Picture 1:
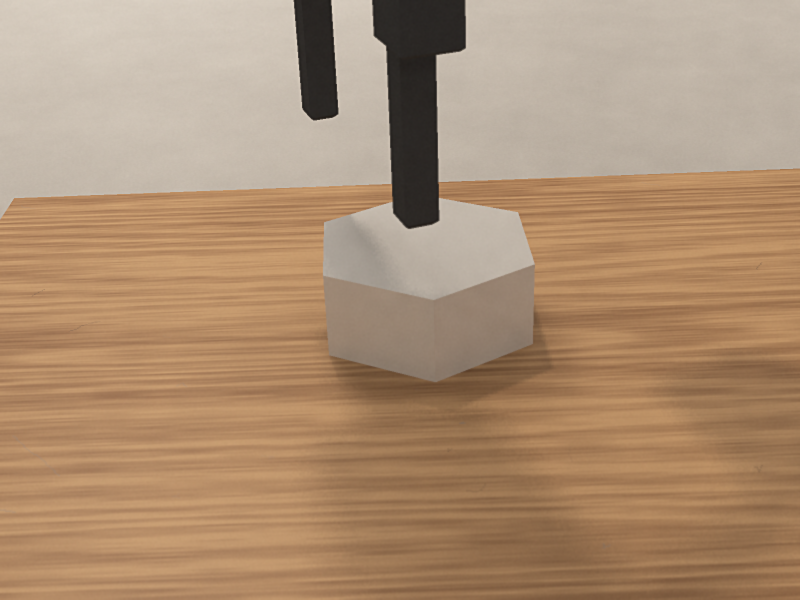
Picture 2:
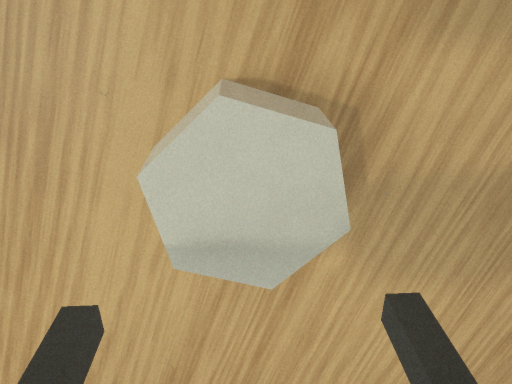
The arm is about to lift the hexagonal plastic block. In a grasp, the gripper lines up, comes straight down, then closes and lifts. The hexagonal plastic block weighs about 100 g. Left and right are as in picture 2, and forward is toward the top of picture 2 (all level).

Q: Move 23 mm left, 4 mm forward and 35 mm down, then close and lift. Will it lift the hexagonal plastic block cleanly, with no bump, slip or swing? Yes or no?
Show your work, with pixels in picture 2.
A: Open fingertips: [66, 240] and [289, 232]
Their height above the table: 25 mm
Way in: a finger hits the hexagonal plastic block at [313, 246].
Answer: No
